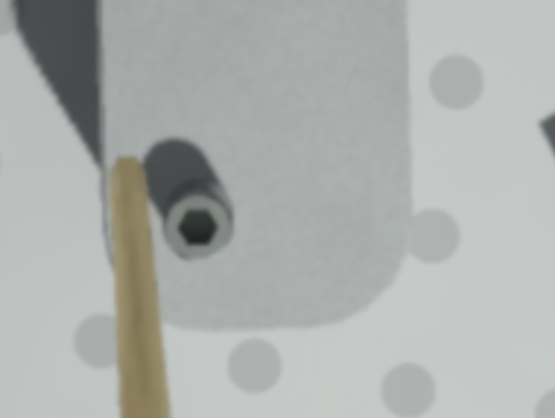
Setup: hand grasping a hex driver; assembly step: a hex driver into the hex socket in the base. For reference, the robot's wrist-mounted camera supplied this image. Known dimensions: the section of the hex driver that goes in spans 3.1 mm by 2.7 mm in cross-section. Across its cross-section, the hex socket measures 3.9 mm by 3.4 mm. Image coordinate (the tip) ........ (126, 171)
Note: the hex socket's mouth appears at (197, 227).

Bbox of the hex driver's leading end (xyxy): [109, 155, 144, 186]
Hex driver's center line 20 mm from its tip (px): (133, 253)
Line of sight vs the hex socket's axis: 16°
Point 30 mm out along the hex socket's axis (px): (191, 338)
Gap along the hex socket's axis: 1.01 cm
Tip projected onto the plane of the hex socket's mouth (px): (132, 143)
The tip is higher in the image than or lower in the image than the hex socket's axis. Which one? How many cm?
0.76 cm higher
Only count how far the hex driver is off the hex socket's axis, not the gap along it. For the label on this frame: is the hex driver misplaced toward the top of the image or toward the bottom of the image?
Top
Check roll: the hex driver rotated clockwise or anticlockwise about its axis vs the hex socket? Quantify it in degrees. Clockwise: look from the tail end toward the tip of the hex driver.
1° clockwise
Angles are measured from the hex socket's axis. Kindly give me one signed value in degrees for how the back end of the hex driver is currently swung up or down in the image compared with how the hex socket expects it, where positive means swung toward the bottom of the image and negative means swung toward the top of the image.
+4°
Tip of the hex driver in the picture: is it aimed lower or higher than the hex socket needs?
higher
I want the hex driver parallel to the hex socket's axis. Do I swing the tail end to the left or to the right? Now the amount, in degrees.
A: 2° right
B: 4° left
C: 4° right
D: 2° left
B
